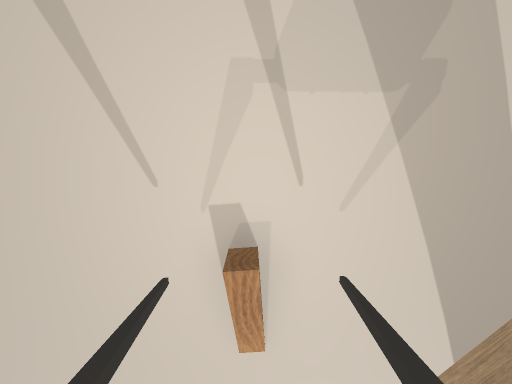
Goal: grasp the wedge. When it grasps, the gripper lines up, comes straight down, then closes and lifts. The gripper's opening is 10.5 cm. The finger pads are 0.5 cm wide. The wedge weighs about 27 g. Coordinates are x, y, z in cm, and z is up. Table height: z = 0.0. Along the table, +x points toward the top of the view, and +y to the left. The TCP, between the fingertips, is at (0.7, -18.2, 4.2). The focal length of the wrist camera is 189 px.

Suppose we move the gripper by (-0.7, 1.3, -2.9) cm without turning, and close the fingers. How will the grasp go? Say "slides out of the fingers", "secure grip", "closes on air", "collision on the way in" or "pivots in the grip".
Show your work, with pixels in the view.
Open fingertips: (169, 262) and (305, 261)
Their height above the table: 1.3 cm
Way in: clear.
The fingers overlap it by 1.8 cm from their tips.
Width at the pads: 2.4 cm
Once gripped, the pads press on it about 5° from head-on.
Weight: about 27 g
Center of mass: (246, 296), 3.4 cm horizontally from the middle of where it's gripped
The pads can hold that.
Answer: secure grip
